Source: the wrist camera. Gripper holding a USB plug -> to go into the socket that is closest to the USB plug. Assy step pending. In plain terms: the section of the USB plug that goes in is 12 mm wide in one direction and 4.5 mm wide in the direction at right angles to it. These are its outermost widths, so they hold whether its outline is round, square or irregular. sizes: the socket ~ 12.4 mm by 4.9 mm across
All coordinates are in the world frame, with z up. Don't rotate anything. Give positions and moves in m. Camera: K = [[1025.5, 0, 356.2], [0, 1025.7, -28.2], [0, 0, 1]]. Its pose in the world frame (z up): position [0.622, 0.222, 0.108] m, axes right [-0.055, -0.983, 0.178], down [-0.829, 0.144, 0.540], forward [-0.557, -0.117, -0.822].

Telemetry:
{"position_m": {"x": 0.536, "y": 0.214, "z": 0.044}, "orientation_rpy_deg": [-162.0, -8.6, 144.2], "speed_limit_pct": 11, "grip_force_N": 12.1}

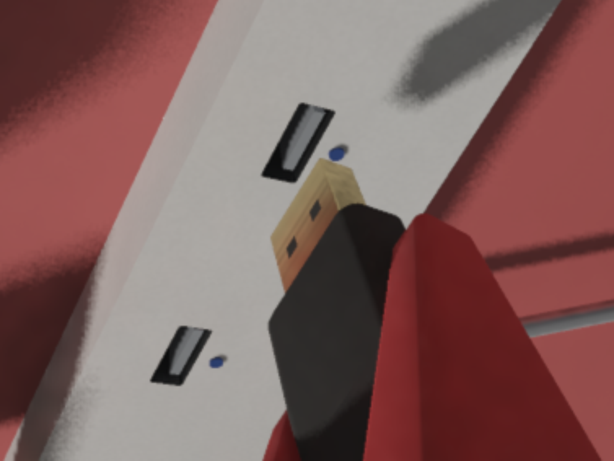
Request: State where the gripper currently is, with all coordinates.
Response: {"x": 0.536, "y": 0.214, "z": 0.044}
